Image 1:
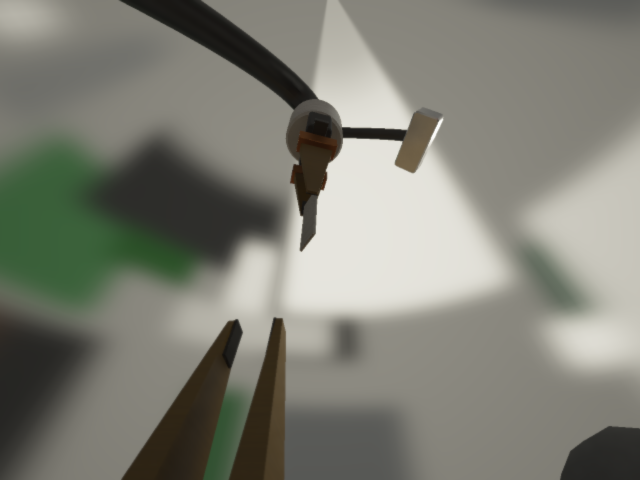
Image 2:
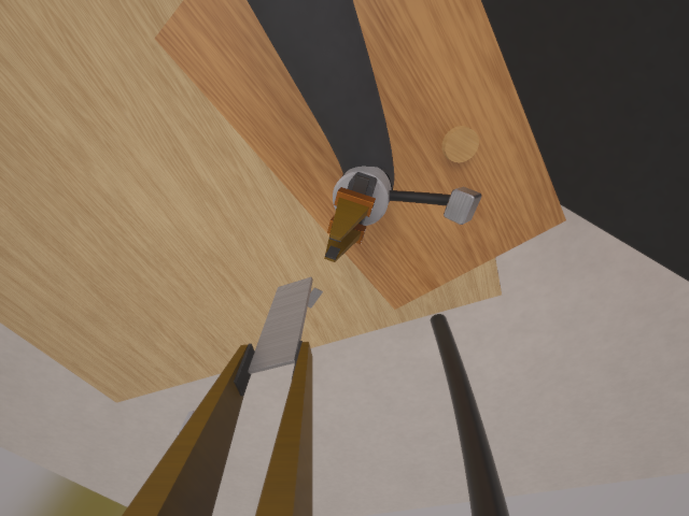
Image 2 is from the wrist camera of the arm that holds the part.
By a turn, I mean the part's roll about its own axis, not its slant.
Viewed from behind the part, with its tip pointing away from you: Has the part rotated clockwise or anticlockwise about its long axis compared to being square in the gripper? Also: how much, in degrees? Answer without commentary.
Anticlockwise, 16°
